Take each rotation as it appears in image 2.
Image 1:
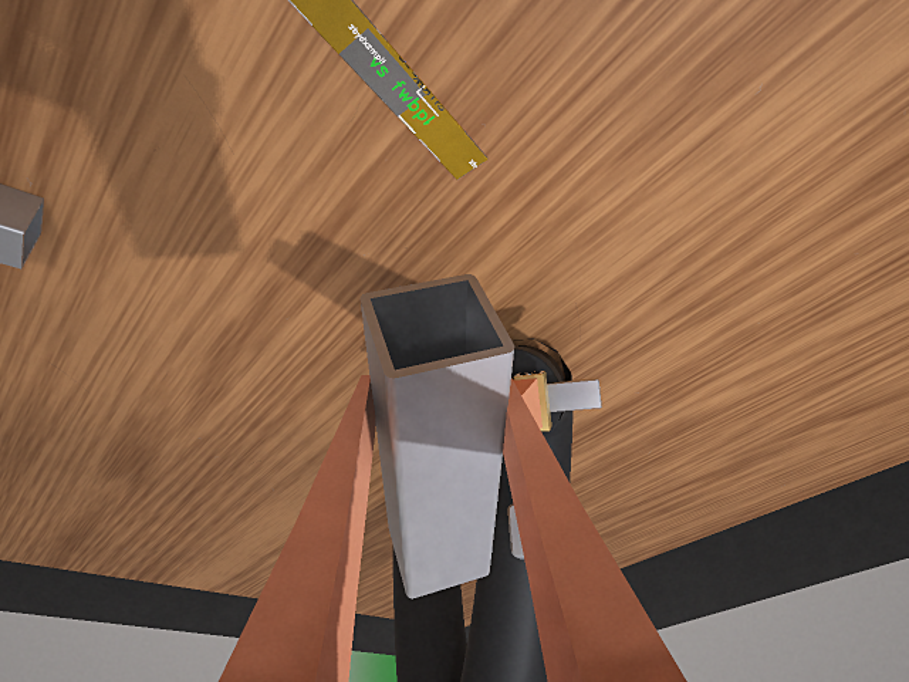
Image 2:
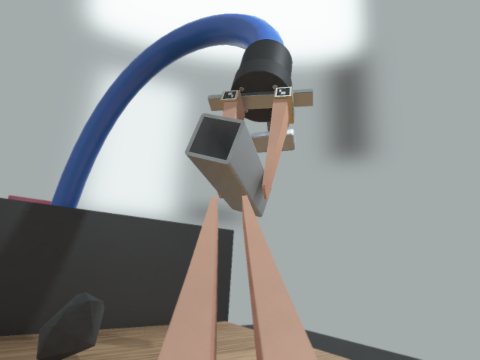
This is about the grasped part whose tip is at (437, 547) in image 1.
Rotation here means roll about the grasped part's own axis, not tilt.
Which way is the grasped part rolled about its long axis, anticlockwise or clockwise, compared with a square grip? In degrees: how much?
15° clockwise

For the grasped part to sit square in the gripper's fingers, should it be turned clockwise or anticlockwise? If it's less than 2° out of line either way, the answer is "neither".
Anticlockwise

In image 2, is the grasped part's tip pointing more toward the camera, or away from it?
Toward
